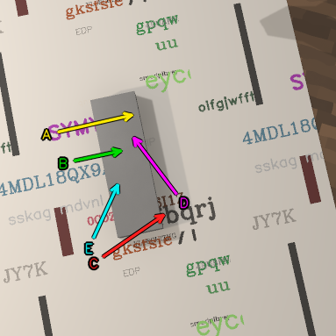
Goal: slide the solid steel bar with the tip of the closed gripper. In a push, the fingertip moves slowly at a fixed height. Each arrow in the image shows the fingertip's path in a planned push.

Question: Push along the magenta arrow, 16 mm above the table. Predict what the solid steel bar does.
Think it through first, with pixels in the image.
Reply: The push goes from [176, 193] to [134, 138].
In the image, it goes mostly up.
The center of mass is at [126, 164].
The push's line passes right of the center of mass.
Pushing up, right of the center of mass, turns it counterclockwise.
Answer: It slides, and turns counterclockwise by about 10° (seen from above).
